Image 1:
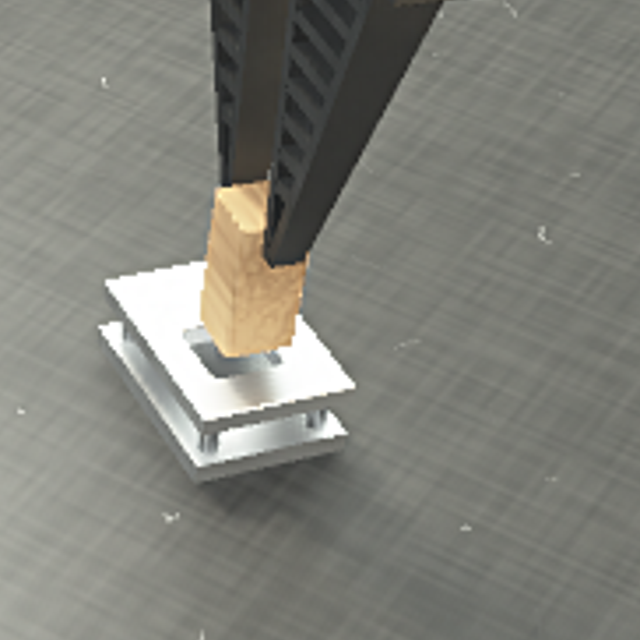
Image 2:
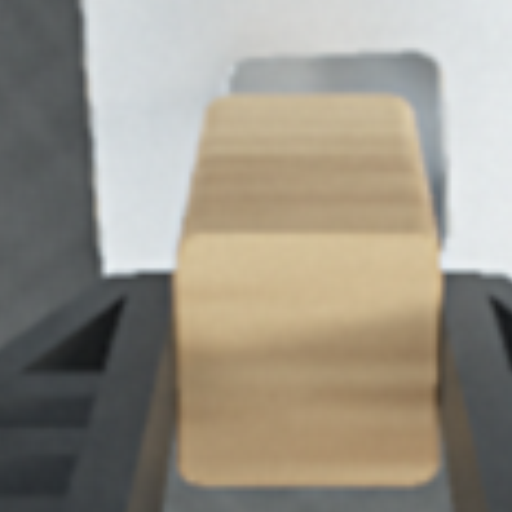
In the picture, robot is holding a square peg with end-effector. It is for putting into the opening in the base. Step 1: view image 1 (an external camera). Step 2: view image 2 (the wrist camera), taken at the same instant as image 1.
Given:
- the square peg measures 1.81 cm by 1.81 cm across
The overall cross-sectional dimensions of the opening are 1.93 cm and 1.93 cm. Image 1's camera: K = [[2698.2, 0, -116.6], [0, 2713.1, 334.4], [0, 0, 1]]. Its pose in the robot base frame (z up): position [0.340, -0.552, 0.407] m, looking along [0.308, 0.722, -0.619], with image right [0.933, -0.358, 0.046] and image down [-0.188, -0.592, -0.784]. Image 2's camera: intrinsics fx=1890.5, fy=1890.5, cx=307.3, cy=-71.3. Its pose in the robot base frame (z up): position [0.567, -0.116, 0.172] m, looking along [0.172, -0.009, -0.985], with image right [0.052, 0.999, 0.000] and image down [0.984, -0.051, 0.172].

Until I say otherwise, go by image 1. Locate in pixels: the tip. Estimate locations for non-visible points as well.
x=244, y=330
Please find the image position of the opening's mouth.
x=232, y=347
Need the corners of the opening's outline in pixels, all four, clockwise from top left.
x=178, y=330, x=249, y=315, x=286, y=363, x=214, y=379
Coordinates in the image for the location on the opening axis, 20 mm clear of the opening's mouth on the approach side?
x=243, y=280
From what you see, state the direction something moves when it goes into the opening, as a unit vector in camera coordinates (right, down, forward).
[-0.05, 0.78, 0.62]
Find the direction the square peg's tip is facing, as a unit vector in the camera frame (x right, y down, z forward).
[-0.05, 0.78, 0.62]
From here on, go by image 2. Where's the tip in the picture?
x=307, y=195
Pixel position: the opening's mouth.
x=338, y=160
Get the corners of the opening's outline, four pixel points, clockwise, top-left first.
x=225, y=62, x=440, y=51, x=449, y=257, x=238, y=267
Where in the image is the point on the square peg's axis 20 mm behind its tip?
x=307, y=276
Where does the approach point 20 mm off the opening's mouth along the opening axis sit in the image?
x=342, y=233
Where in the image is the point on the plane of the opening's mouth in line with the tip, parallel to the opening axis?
x=307, y=171
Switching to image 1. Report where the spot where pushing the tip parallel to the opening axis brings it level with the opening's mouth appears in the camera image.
x=241, y=353
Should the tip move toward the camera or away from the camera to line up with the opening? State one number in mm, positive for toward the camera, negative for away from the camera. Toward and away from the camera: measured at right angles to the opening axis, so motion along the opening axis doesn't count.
-1.9
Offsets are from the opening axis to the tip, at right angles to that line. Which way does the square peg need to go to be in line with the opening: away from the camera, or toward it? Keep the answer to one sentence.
It needs to go away from the camera.
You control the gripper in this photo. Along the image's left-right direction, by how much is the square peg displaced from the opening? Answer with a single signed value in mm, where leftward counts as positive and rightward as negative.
-2.3 mm
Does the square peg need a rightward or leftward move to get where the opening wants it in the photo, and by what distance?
Leftward, 2.3 mm
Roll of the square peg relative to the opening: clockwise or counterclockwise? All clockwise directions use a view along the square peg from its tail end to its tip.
clockwise
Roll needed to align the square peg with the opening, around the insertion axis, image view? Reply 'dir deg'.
ccw 3
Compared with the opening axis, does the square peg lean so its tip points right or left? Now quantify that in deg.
0°
